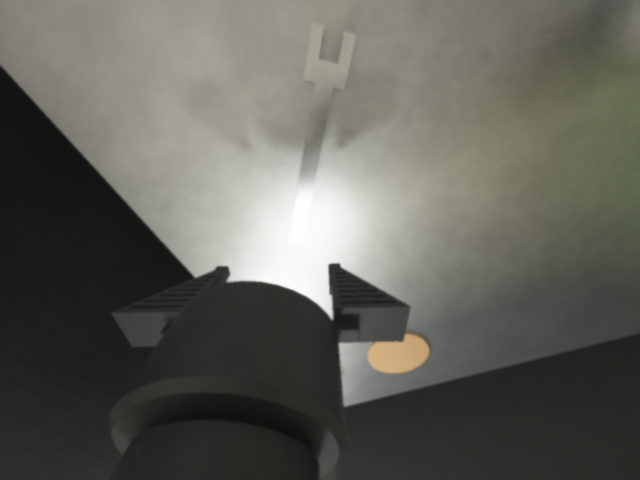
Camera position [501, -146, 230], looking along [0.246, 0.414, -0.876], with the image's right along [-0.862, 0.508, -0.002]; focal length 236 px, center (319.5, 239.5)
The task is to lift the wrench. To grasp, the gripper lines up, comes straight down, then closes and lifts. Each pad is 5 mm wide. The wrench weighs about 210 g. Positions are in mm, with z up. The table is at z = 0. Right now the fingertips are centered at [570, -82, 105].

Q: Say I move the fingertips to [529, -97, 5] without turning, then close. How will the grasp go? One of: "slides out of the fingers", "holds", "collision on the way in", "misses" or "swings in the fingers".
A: holds

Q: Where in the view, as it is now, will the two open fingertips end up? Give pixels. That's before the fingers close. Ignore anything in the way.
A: [288, 179] and [355, 177]

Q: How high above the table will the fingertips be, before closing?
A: 5 mm

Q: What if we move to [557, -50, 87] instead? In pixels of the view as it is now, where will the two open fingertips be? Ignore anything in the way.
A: [279, 278] and [363, 276]

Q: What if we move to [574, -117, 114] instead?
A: [177, 239] and [291, 236]

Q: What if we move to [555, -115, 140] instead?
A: [182, 251] and [324, 247]

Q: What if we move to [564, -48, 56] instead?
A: [279, 261] and [352, 259]
